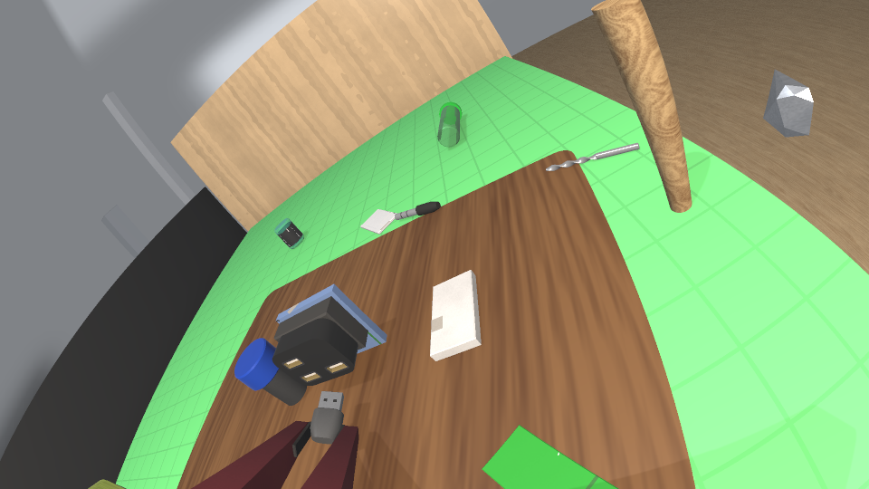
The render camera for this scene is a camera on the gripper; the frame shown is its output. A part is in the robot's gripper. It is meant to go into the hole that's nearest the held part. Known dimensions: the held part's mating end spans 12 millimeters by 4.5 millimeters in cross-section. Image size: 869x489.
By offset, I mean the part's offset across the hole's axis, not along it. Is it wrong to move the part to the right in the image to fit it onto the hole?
Yes
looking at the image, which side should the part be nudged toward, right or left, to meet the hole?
left
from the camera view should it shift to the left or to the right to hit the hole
to the left
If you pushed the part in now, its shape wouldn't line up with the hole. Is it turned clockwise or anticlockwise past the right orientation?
It's turned clockwise past it.
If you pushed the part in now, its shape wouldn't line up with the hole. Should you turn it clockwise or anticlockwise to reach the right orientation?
Turn it anticlockwise.
